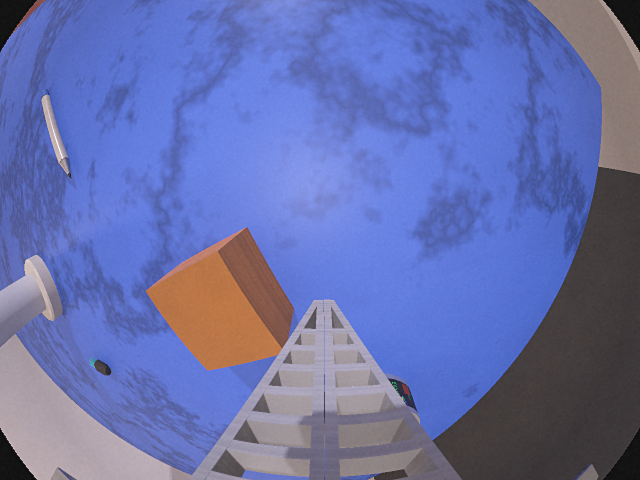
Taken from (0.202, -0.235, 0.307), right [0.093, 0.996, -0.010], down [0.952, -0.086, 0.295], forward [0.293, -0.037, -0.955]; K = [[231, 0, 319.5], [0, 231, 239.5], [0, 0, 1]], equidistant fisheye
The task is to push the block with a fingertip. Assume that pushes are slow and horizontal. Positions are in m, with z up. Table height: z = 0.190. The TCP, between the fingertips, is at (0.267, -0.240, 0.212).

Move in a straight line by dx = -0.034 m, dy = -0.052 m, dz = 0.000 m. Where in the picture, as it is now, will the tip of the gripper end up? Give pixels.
(209, 251)

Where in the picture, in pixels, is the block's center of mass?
(223, 302)

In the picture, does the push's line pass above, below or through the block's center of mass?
Above it

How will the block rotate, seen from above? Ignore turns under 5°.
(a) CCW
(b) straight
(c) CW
a
